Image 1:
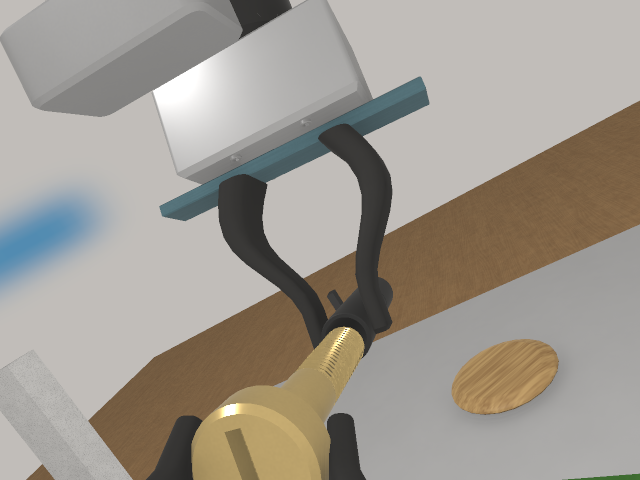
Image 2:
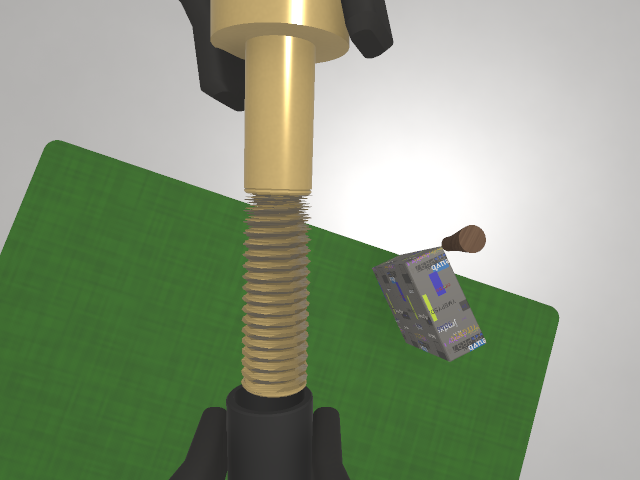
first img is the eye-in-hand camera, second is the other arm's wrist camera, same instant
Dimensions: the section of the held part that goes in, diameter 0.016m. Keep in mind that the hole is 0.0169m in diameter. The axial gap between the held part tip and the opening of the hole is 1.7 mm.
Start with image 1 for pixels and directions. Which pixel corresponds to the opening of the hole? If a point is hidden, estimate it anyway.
(345, 338)

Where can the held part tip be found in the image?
(345, 345)

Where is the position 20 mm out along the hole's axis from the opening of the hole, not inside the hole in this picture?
(334, 354)

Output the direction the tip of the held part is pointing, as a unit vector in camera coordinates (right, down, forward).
[0.28, -0.09, 0.96]

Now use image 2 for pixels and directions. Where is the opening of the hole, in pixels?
(269, 394)

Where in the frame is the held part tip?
(274, 383)

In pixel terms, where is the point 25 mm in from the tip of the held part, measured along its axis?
(276, 281)

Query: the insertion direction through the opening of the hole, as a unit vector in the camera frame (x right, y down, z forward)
[0.00, 0.99, 0.10]

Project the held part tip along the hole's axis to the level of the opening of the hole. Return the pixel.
(274, 390)

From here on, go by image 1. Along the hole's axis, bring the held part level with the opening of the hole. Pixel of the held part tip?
(346, 344)

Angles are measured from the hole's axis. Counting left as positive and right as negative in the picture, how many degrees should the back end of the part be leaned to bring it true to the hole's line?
-2°

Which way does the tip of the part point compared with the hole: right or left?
Right

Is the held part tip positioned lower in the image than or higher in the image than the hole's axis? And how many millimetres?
2 mm lower

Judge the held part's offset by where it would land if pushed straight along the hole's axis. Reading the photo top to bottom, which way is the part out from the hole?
Toward the bottom

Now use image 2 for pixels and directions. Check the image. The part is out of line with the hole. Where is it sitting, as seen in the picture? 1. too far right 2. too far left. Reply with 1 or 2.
1

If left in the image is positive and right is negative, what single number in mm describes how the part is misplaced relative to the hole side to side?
-1 mm
